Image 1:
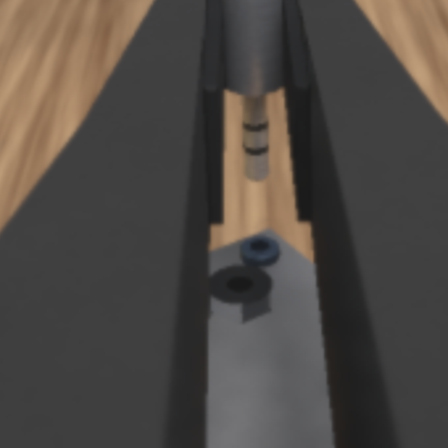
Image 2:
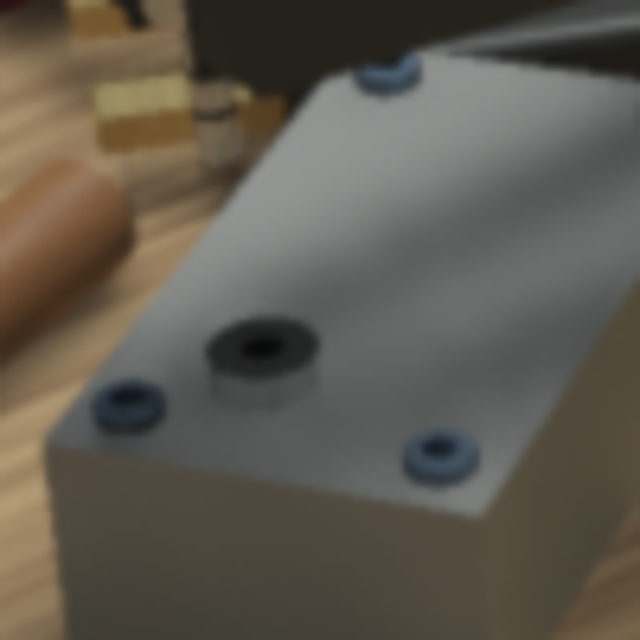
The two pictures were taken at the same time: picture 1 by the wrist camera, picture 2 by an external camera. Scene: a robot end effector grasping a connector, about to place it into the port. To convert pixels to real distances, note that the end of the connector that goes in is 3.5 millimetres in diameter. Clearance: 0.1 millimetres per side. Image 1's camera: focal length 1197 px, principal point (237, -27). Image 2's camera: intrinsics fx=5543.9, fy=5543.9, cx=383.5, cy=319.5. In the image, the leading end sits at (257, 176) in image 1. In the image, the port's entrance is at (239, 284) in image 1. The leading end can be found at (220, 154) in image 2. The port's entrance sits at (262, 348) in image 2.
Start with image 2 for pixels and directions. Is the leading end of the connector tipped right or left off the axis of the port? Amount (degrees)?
Right, 2°
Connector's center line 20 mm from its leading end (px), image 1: (252, 41)
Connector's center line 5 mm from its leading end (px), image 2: (212, 102)
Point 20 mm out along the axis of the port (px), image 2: (241, 137)
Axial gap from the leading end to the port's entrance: 17.2 mm
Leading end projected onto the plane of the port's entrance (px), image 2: (239, 335)
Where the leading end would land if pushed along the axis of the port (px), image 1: (259, 282)
